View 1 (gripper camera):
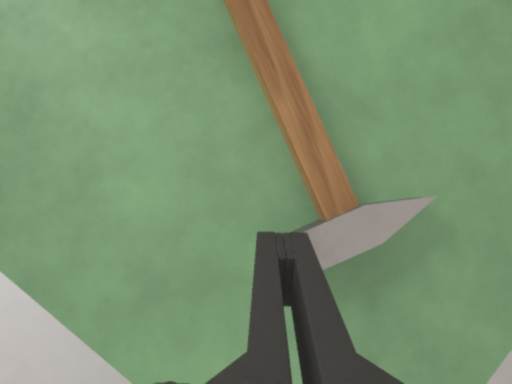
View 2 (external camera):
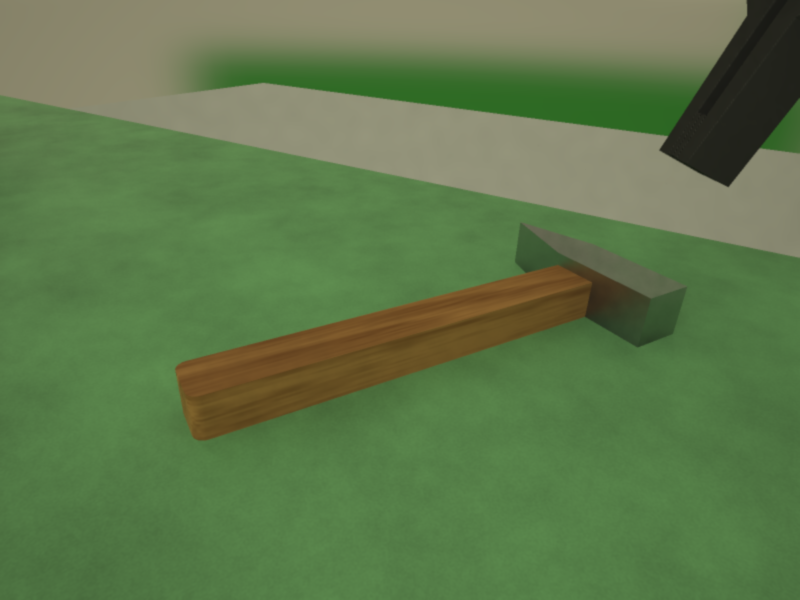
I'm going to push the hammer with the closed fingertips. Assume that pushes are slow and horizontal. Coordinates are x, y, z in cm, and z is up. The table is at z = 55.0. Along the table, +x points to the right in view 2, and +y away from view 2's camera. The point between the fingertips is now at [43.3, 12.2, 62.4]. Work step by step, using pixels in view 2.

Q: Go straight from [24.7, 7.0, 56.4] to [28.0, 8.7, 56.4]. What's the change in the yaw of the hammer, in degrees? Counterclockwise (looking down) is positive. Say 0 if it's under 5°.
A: Center of mass: [577, 287]
Path: [93, 396] to [222, 365]
The line of the push goes through the center of mass.
That leaves almost no lever to turn it.
Answer: 0
